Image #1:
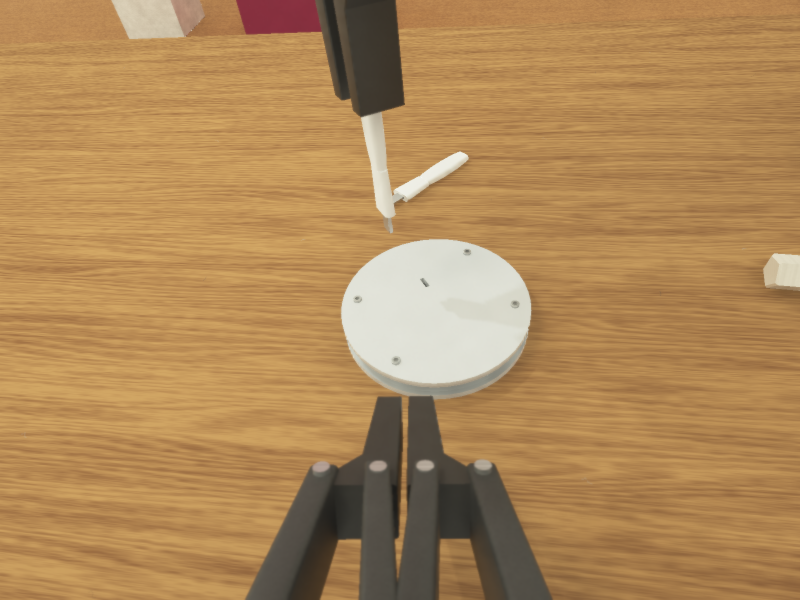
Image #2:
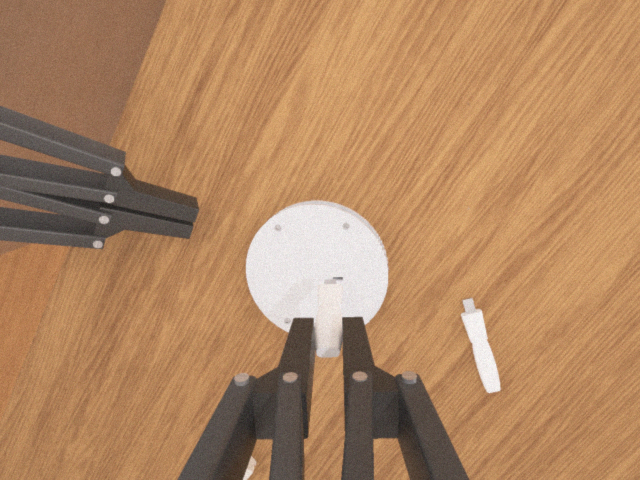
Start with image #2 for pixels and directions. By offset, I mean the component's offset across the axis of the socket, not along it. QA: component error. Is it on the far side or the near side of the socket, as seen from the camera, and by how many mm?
Near side, 15.0 mm
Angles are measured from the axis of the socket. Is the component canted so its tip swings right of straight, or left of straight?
Left
